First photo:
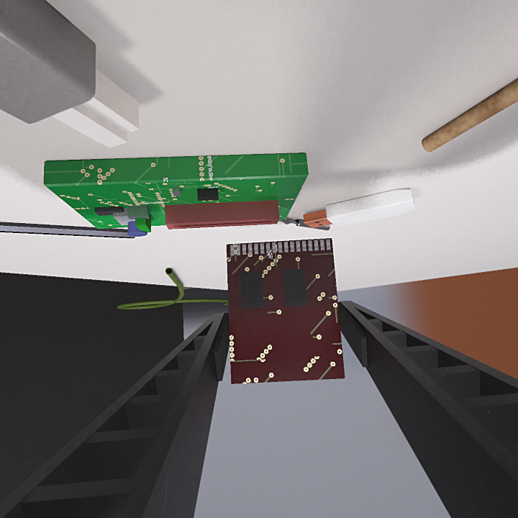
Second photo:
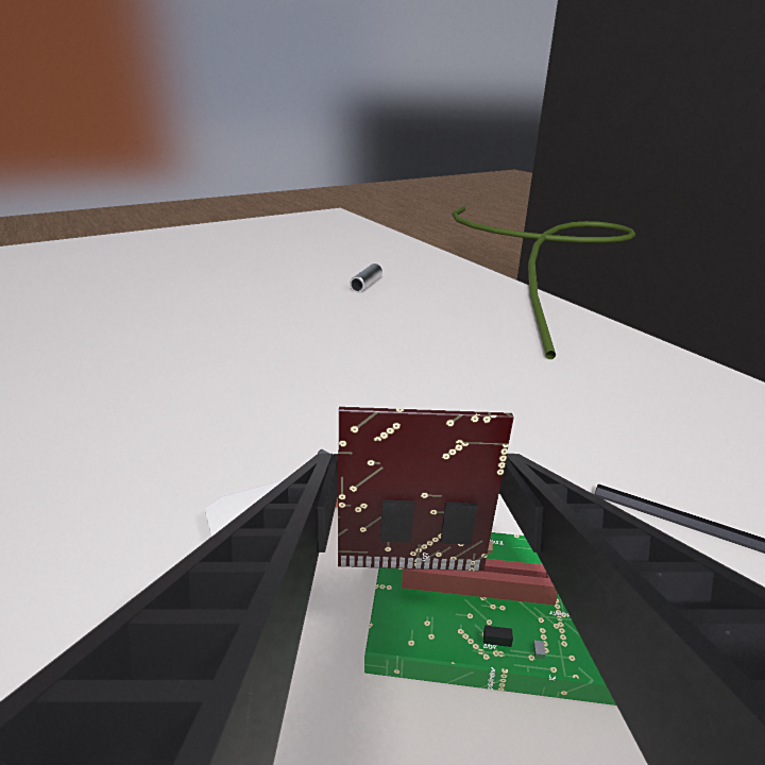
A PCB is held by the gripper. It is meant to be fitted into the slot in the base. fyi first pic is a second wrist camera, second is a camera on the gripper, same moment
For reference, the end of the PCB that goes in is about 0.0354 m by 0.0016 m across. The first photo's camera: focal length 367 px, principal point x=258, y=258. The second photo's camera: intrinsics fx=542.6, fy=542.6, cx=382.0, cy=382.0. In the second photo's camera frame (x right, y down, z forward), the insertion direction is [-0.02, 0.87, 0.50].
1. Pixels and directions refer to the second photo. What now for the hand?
Roll the PCB 7° clockwise, as seen from its tail end. Move the PCB 17.3 mm right and 12.7 mm away from the camera. Then push it straight in.
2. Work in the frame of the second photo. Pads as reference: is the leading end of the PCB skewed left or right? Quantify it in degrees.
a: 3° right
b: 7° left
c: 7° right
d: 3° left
d
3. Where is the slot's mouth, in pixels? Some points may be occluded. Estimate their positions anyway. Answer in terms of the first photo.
x=223, y=223
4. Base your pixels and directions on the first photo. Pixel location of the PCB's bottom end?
x=278, y=241
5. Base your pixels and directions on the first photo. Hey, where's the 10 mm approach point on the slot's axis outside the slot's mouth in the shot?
x=225, y=250
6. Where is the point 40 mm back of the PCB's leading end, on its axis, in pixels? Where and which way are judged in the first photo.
x=286, y=364
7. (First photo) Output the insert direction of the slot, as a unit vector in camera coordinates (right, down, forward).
[-0.08, -0.98, 0.19]
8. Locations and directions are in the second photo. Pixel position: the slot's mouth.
x=479, y=568
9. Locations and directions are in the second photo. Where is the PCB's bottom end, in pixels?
x=410, y=566
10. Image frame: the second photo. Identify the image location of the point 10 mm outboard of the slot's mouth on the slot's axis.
x=483, y=541
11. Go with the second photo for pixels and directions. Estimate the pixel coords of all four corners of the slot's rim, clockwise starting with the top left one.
x=413, y=558, x=547, y=572, x=548, y=578, x=412, y=563
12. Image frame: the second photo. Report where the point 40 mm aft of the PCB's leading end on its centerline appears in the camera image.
x=424, y=431
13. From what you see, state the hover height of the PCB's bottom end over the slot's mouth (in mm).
10.6 mm
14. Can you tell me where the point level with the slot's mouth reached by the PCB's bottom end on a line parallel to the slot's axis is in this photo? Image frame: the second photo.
x=408, y=596
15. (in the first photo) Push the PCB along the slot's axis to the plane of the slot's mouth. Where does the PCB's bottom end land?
x=276, y=211
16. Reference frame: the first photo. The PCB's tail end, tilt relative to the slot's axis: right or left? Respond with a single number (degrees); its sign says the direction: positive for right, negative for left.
-2
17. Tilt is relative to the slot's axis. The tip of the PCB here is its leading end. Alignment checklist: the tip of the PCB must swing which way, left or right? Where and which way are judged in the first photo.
left
